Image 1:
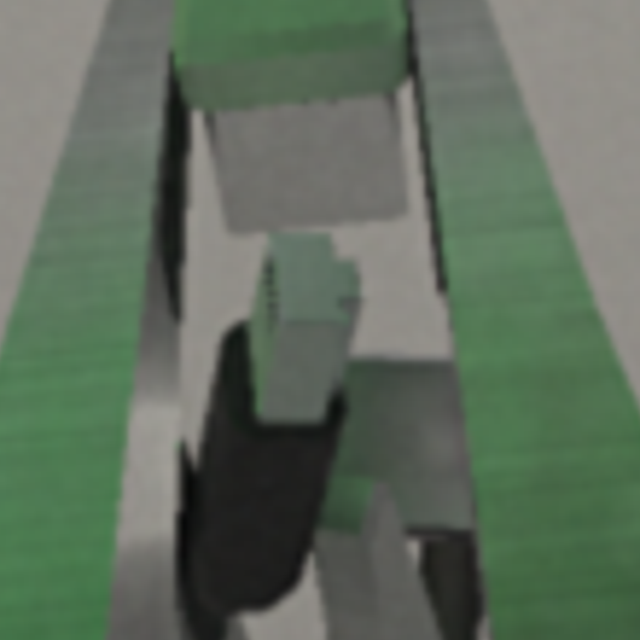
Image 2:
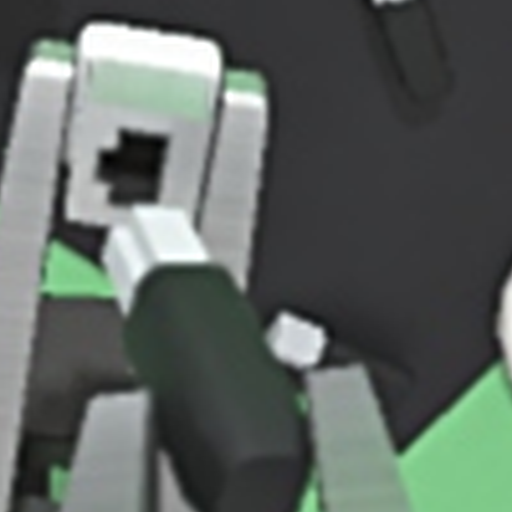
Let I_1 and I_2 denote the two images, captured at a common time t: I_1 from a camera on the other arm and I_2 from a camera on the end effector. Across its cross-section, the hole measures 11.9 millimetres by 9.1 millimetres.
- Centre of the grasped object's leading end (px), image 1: (307, 276)
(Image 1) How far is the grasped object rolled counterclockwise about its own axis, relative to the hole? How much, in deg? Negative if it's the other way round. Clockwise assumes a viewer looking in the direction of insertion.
-5
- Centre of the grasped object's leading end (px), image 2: (147, 245)
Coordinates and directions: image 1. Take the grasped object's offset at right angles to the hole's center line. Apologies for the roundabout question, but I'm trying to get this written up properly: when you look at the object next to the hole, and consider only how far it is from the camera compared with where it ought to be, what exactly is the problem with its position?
It's too close to the camera
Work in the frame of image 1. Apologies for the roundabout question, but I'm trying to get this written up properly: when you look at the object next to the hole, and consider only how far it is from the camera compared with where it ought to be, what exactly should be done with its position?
Move it farther from the camera
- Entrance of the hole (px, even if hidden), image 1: (313, 155)
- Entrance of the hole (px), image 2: (137, 170)
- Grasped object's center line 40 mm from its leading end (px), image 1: (249, 518)
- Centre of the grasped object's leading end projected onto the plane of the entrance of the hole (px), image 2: (148, 198)
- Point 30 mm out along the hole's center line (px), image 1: (343, 352)
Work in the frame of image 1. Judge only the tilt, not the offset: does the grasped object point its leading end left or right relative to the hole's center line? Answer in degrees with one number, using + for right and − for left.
+16
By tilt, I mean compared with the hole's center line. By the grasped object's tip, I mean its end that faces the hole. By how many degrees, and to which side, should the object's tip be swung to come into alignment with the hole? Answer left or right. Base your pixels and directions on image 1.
16 degrees, left
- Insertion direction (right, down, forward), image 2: [-0.02, -0.48, 0.88]
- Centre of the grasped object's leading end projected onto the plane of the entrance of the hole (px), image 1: (293, 188)
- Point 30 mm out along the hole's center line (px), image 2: (131, 287)
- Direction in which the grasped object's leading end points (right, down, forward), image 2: [-0.29, -0.51, 0.81]
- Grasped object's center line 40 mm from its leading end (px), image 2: (237, 441)
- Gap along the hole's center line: 12.6 mm
